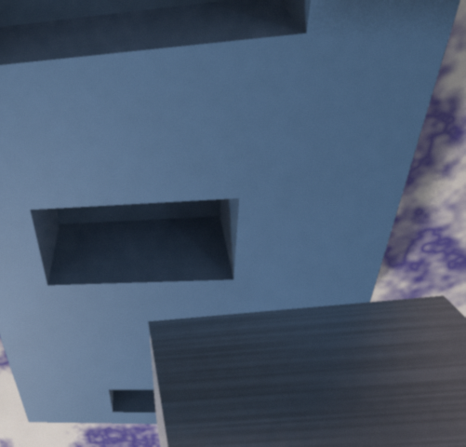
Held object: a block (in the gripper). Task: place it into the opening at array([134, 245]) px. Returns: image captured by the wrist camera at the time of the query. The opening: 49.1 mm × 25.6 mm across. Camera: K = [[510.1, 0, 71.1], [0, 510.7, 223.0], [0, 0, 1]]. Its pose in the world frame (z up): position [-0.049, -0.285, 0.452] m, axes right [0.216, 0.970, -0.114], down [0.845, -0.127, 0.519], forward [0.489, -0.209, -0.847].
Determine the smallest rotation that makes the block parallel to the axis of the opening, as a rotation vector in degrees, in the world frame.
[6, 8, -1]
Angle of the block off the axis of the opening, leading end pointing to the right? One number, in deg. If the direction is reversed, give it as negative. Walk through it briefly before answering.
Leading end at (286, 360)
10 mm back along its center line: (308, 405)
If it were straight, that would be at (301, 411)
The difference has a component of 7.1 px to the right
At about 6.78 px/mm, that's 7.1 / 6.78 = 1.0 mm
Its tail end leans asin(1.0 / 10) = 6° that way, so its leading end points to the left
Answer: -6
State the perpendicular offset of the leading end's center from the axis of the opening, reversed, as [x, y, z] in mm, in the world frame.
[3.4, -27.2, -0.6]
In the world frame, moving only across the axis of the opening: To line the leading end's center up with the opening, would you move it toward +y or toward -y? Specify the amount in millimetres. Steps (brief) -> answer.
Move to the right ≈ -27.2 mm, along [-0.01, 1.00, 0.01]
Move away from the viewer ≈ 3.2 mm, along [0.99, 0.01, -0.11]
y: -27.2 × 1.0 + 3.2 × 0.01 = -27.2 mm
Answer: -y, 27.2 mm
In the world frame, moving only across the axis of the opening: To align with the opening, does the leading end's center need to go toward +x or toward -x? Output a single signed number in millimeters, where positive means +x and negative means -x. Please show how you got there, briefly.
Move to the right ≈ -27.2 mm, along [-0.01, 1.00, 0.01]
Move away from the viewer ≈ 3.2 mm, along [0.99, 0.01, -0.11]
x: -27.2 × -0.01 + 3.2 × 0.99 = 3.4 mm
Answer: 3.4
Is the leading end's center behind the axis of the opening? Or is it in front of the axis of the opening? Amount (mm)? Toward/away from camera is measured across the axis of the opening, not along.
In front, 3.2 mm
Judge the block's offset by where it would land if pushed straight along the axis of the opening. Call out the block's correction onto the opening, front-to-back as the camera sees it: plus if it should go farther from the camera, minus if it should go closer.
+3.2 mm
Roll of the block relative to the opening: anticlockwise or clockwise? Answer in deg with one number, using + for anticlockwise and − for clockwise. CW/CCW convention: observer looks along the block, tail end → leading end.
0
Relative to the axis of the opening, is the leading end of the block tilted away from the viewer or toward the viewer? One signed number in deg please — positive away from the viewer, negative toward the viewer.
8
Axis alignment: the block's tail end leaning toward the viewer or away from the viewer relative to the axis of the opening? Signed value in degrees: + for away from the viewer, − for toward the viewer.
-8
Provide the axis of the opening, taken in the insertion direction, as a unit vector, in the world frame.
[-0.11, 0.01, -0.99]
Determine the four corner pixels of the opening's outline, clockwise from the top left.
(30, 209), (239, 198), (233, 279), (47, 285)
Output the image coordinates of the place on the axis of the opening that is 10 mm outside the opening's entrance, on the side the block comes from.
(134, 273)
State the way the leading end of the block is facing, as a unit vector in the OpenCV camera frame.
[0.03, -0.47, 0.88]
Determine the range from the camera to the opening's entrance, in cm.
12.9 cm
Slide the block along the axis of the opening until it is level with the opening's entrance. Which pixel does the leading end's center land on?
(247, 221)
